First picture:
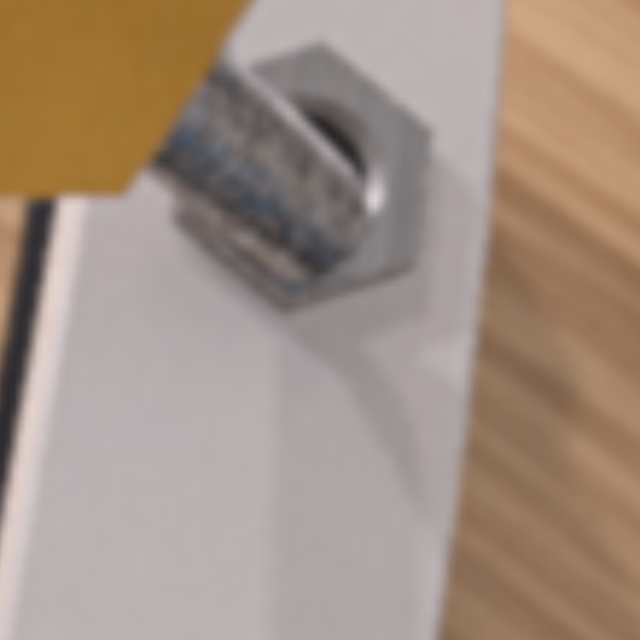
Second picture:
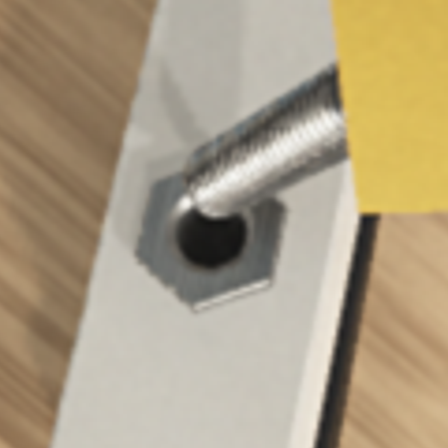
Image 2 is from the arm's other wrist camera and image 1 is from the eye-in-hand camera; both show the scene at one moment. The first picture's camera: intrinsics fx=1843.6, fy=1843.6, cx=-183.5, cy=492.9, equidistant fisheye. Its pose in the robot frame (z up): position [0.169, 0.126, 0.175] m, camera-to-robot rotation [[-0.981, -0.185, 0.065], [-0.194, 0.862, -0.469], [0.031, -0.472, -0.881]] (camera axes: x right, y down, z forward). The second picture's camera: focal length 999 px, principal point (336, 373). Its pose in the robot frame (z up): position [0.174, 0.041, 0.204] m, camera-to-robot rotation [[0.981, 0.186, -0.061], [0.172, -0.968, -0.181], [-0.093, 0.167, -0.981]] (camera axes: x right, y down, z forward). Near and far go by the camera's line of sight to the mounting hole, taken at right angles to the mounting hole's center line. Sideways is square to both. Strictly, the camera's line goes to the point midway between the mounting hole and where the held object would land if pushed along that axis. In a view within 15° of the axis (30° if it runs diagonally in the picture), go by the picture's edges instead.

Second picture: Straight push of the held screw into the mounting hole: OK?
Not yet. Tilt the held screw's tail end 28 degrees left and 19 degrees farther from the camera, pivoting on its tip. Move the held screw 0.34 cm left and 0.45 cm closer to the camera. Then slide it straight in.
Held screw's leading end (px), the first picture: (310, 220)
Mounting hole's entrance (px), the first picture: (308, 168)
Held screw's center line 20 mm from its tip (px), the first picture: (200, 124)
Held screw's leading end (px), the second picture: (214, 182)
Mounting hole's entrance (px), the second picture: (210, 231)
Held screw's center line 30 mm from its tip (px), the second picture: (330, 118)
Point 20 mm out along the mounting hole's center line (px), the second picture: (184, 180)
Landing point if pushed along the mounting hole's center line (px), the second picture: (219, 192)
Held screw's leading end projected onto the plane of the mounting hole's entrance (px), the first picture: (298, 236)
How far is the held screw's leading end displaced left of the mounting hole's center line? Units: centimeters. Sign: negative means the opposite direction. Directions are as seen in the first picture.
0.12
